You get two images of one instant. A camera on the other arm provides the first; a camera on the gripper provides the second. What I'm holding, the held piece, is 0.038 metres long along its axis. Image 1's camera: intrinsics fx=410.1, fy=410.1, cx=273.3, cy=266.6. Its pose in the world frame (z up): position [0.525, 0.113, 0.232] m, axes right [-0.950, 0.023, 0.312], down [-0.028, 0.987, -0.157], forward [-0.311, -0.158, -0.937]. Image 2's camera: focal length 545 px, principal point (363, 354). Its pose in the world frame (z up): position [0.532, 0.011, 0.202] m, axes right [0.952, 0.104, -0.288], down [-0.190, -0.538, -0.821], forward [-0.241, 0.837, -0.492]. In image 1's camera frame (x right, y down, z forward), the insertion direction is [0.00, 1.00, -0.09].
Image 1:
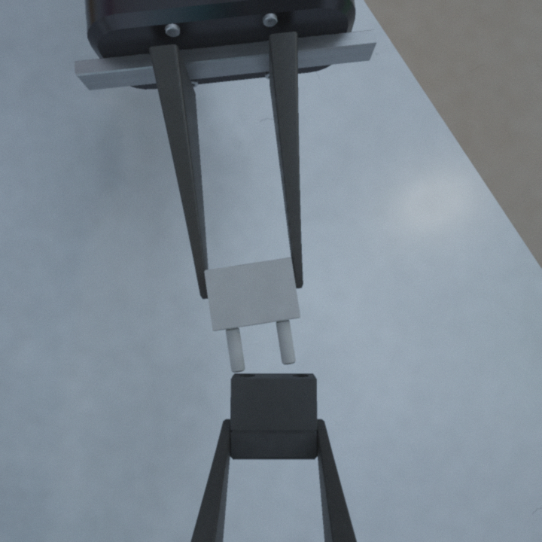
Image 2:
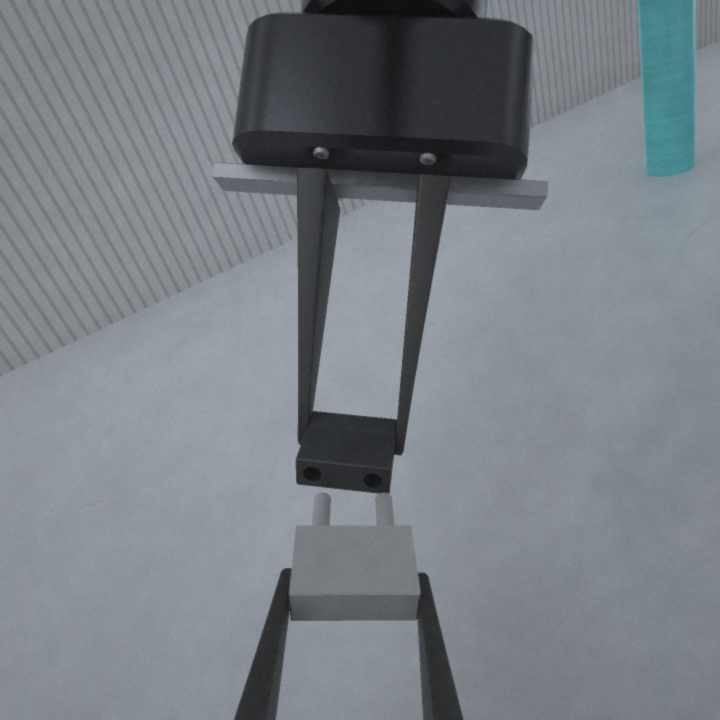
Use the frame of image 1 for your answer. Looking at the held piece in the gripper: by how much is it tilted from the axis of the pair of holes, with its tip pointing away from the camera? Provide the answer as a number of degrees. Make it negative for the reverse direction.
0

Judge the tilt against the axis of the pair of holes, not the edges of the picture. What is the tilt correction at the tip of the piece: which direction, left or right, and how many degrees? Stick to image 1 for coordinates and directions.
Left, 9°

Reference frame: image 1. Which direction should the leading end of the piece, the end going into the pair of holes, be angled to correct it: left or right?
left

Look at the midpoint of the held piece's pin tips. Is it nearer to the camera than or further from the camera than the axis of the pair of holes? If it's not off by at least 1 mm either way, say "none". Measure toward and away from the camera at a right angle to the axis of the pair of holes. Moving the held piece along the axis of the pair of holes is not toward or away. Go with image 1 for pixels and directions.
Further

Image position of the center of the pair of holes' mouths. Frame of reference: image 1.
(273, 375)

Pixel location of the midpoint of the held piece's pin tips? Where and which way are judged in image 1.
(263, 367)

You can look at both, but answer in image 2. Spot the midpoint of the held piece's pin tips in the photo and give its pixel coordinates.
(353, 497)

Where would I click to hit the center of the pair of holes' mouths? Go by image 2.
(342, 477)

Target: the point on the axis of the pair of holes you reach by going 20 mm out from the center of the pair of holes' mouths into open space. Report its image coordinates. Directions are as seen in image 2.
(330, 527)

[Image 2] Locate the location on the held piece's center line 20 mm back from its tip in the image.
(353, 550)

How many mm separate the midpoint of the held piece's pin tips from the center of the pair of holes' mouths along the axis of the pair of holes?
1.9 mm

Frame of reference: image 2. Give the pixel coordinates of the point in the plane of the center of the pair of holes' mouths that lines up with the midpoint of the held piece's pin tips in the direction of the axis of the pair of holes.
(353, 493)

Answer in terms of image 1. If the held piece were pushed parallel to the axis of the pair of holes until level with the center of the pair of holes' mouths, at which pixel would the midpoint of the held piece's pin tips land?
(263, 372)

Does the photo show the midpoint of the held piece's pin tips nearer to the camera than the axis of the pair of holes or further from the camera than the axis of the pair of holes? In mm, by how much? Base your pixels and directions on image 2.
Further, 5.2 mm

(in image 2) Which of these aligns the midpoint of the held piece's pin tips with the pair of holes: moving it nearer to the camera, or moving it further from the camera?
Nearer

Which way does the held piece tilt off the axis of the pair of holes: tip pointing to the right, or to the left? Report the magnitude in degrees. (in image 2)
Left, 9°

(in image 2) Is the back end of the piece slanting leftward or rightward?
It slants rightward.
